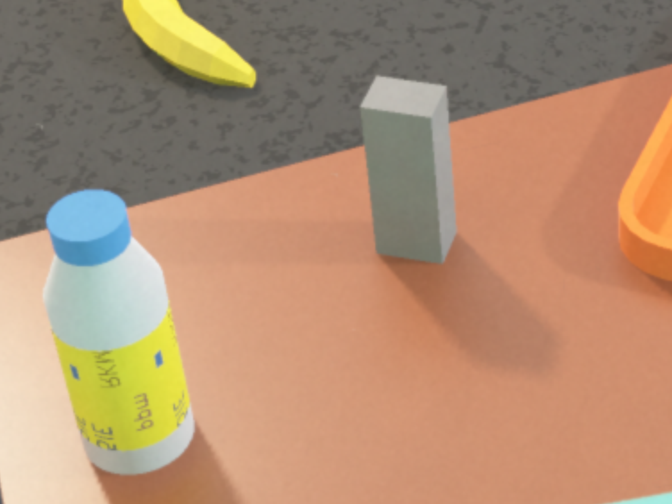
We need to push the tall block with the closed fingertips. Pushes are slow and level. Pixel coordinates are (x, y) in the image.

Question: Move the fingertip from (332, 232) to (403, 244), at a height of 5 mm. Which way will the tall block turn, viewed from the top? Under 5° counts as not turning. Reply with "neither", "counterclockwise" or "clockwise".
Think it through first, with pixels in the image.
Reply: In the image, it goes mostly right.
The center of mass is at (410, 171). Projected to the push's height, it's at (415, 234).
The push's line passes below the center of mass.
Pushing right, below the center of mass, turns it counterclockwise.
Answer: counterclockwise
